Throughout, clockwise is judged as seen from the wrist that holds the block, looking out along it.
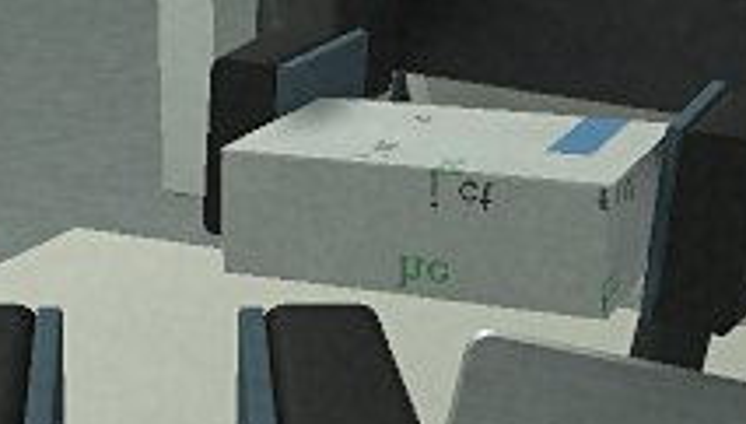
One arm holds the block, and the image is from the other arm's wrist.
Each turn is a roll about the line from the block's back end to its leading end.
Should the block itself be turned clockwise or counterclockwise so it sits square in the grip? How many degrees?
5° counterclockwise
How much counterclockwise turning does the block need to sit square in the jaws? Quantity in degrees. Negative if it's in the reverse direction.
5
